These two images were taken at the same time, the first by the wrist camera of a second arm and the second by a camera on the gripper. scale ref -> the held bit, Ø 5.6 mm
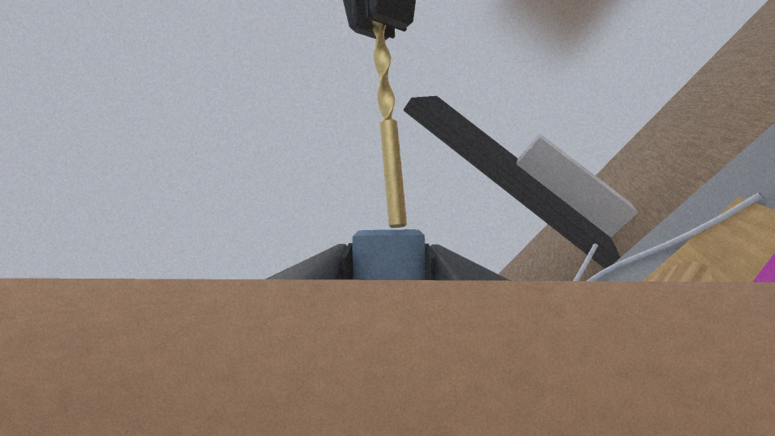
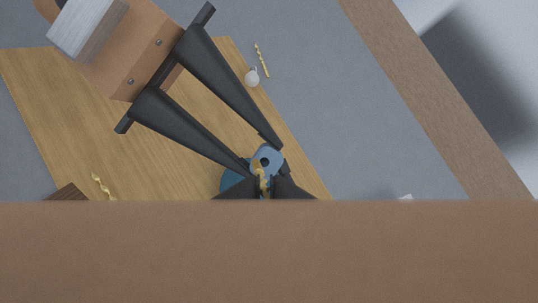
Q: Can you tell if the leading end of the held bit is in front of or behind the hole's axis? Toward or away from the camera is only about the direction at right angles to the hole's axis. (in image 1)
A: In front
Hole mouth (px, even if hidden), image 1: [387, 230]
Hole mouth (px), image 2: [264, 162]
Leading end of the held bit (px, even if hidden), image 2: [255, 161]
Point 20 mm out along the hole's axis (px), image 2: [264, 169]
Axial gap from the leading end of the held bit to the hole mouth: 1 mm
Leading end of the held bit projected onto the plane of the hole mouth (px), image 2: [255, 161]
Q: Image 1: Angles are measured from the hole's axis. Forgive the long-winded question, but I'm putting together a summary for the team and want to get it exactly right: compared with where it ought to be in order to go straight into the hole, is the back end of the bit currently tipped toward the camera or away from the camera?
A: Away
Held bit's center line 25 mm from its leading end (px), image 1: [390, 148]
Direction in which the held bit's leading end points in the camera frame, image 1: [0.09, 0.99, -0.13]
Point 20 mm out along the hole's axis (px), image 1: [385, 168]
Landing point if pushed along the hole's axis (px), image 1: [398, 229]
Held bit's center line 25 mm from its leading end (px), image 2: [258, 169]
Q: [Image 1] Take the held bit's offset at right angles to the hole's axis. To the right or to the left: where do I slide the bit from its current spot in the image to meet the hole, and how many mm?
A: To the left, 4 mm
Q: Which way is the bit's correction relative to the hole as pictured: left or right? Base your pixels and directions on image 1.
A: Left
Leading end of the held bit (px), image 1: [398, 226]
